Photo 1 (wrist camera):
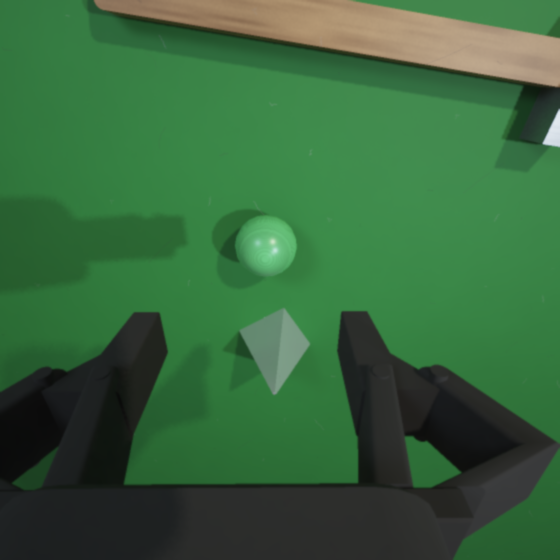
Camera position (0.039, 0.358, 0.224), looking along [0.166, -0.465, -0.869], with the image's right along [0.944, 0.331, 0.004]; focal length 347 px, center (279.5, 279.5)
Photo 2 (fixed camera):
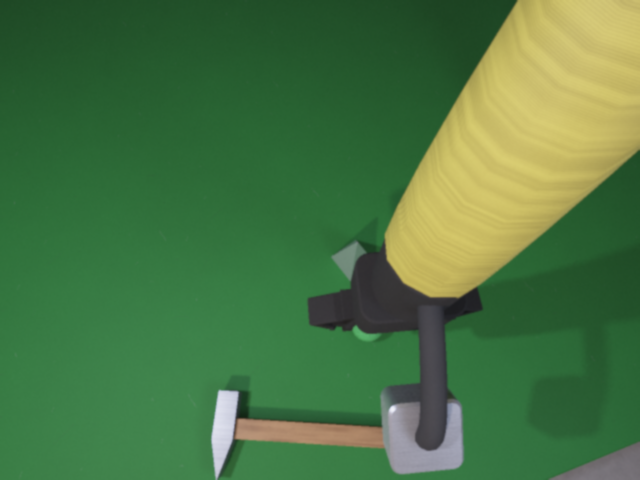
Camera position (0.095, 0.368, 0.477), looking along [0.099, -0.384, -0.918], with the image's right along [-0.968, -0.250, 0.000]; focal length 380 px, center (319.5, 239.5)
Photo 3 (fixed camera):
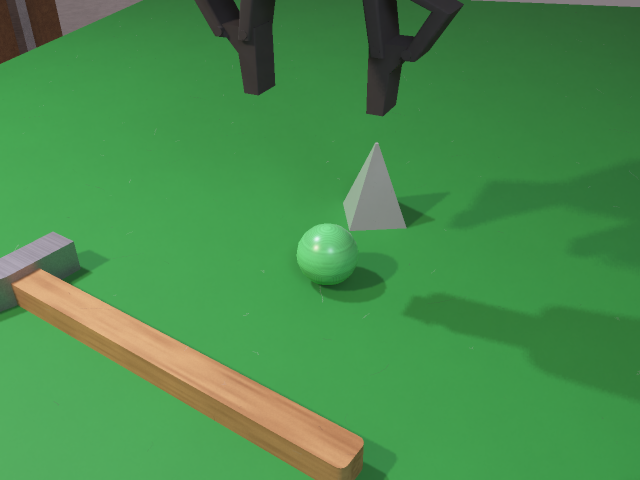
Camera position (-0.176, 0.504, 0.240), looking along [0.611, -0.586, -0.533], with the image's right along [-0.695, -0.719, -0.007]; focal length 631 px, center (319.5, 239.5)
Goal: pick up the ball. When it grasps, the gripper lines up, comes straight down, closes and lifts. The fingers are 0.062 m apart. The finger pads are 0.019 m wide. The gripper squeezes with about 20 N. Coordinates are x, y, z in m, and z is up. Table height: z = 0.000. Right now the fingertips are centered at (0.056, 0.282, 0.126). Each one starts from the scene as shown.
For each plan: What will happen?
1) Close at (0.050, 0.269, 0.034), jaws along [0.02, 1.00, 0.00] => It slips out of the fingers as they lift.
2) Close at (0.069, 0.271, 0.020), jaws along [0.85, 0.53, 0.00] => It's held firmly, and lifts cleanly.
